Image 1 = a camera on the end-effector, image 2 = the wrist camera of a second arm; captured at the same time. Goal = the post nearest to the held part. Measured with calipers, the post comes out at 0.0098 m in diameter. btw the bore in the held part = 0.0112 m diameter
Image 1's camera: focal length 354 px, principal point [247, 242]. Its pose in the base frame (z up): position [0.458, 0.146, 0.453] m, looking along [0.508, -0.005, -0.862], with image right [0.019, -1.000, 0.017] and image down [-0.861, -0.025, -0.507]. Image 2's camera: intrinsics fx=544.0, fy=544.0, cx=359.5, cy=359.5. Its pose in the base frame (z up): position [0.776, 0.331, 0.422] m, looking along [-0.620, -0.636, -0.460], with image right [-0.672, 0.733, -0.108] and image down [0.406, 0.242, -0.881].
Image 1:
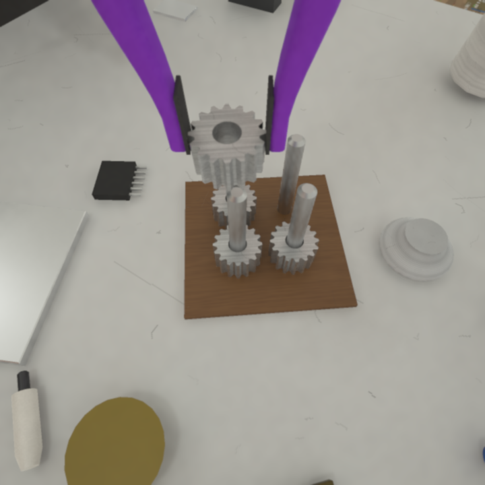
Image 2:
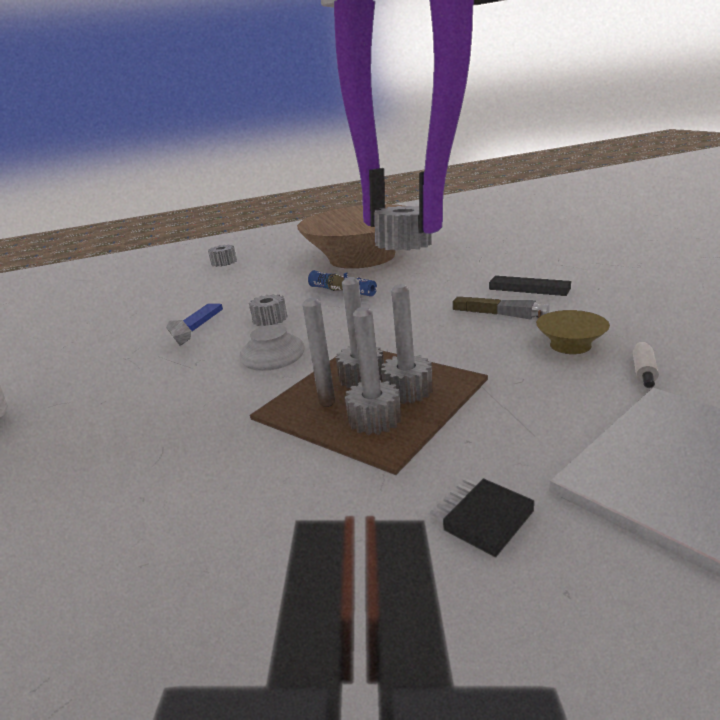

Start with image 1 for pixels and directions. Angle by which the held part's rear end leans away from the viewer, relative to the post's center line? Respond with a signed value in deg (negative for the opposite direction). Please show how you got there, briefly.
If it were straight, the held part would be seen about 43° from end-on
It's seen about 39° from end-on
Its rear end leans 43 - 39 = 4° toward the viewer, so its bottom points away from the viewer
Answer: -4
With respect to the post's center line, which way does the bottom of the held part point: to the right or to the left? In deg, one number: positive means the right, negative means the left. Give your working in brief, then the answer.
Bottom at [229, 161]
10 mm back along its center line: [227, 145]
If it were straight, that would be at [228, 143]
The difference has a component of 0.5 px to the left
At about 2.55 px/mm, that's 0.5 / 2.55 = 0.2 mm
Its rear end leans asin(0.2 / 10) = 1° that way, so its bottom points to the right
Answer: 1
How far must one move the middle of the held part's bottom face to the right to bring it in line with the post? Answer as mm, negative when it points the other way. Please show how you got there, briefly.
Bottom at [229, 161], post at [236, 192]
Gap along the axis ≈ 22.8 mm
Pushed straight on, it lands at [230, 195]
Its miss has a component of 6.4 px to the left
Scale that way ≈ 2.11 px/mm
Offset = 6.4 / 2.11 = 3.0 mm
Answer: 3.0
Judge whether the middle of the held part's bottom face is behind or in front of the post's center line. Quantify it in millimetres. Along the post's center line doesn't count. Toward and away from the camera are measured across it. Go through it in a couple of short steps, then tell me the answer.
Image 1: bottom at [229, 161], post at [236, 192]
Image 2: bottom at [403, 244], post at [399, 286]
Let g be the gap along the axis, d the offset away from image 1's camera, and s the offset to the right in image 1
s ≈ -3.0 mm
In image 1 it looks 12.7 mm out along the axis: 0.62 g + 0.78 d + 0.01 s = 12.7
In image 2 it looks 21.3 mm out along the axis: 0.94 g - 0.28 d + 0.21 s = 21.3
Solving: g = 22.8 mm, d = -1.8 mm
Answer: 1.8 mm in front
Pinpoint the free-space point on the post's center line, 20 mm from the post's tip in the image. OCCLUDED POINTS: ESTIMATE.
[236, 162]
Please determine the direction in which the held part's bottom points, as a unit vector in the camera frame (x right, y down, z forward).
[0.00, 0.44, 0.90]
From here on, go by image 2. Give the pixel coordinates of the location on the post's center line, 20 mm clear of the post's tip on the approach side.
[397, 249]
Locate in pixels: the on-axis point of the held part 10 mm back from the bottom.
[403, 224]
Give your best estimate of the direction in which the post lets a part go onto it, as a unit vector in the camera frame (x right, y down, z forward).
[0.11, 0.88, 0.46]
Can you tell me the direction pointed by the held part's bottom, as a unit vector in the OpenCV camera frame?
[0.04, 0.91, 0.42]
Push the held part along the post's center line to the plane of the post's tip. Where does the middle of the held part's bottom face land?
[406, 285]
